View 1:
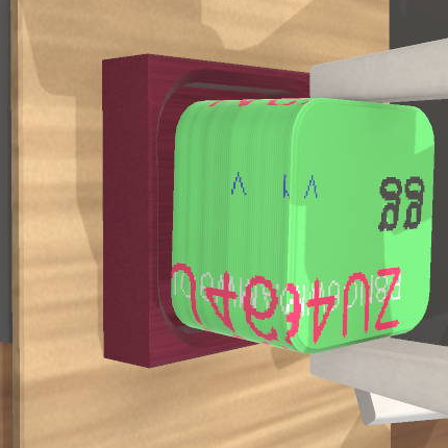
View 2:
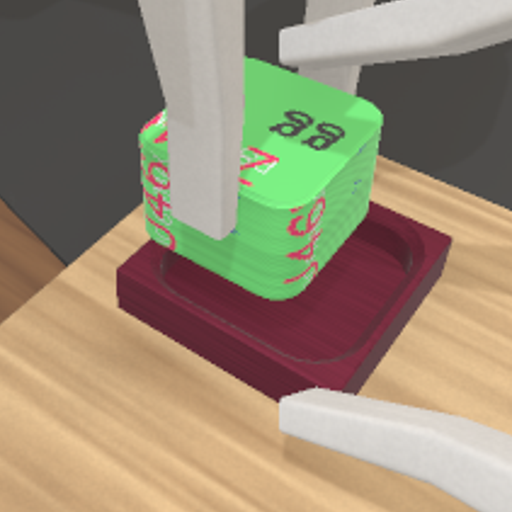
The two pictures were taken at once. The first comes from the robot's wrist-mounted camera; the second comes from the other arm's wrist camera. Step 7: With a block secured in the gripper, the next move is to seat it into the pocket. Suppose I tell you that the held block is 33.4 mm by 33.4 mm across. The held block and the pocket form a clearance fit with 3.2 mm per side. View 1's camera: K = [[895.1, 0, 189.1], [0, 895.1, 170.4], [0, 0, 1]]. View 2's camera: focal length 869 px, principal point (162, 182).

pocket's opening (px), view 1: (253, 205)
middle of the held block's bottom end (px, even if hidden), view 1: (247, 211)
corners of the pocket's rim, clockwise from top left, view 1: (166, 77), (324, 92), (324, 311), (167, 342)
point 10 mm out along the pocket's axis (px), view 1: (301, 207)
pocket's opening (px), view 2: (288, 251)
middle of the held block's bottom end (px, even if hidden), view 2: (256, 218)
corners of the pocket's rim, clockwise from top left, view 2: (141, 265), (256, 159), (430, 238), (329, 371)
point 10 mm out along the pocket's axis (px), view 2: (293, 212)
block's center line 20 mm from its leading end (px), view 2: (261, 135)
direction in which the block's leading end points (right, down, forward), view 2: [0.04, 0.75, 0.66]
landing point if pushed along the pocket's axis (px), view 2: (254, 237)
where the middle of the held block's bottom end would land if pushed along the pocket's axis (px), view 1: (224, 210)
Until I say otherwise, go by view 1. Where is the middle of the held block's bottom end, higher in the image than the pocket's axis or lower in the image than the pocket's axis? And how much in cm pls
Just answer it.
lower, 0.10 cm
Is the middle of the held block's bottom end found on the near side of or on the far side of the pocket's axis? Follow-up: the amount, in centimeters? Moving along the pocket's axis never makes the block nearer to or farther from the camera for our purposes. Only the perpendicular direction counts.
near side, 0.71 cm
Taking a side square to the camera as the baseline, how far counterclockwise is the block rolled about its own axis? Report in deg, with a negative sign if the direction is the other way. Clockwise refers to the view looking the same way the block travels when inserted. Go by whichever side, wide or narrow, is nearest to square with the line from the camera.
5
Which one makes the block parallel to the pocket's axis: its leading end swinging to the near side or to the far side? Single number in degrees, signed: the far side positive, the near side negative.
-1
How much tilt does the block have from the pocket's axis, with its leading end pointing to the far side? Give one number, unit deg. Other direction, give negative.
1
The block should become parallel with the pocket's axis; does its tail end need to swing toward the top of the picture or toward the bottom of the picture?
up
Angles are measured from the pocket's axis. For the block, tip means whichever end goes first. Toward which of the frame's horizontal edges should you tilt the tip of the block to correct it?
Toward the bottom edge
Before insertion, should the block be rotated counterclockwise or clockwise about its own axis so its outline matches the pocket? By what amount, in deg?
0°
